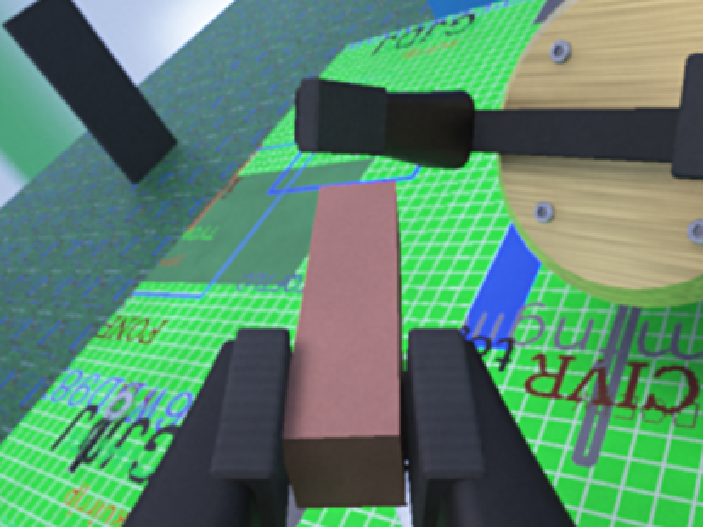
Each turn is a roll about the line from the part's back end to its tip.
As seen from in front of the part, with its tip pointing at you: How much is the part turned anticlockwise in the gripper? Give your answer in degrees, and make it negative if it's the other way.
-7
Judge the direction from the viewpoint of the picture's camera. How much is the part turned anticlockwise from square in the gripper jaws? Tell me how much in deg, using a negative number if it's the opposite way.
7
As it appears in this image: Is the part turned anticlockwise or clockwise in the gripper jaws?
anticlockwise
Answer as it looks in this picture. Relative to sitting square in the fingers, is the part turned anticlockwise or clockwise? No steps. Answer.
anticlockwise
